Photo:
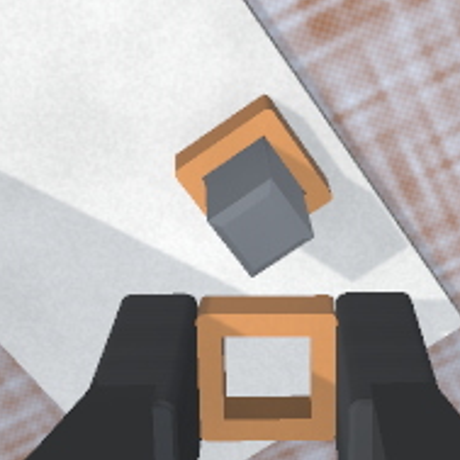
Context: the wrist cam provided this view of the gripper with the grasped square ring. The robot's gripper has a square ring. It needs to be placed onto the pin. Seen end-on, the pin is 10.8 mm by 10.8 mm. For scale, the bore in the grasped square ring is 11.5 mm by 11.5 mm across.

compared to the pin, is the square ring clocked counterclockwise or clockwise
clockwise
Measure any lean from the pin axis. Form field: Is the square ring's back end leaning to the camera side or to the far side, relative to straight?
The back end leans 8.0° to the camera side.
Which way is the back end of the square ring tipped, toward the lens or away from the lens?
Toward the lens
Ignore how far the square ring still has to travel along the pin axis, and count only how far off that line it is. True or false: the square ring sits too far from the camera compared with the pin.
True
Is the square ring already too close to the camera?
No
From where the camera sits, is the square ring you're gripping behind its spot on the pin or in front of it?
Behind
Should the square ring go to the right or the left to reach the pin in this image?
The right
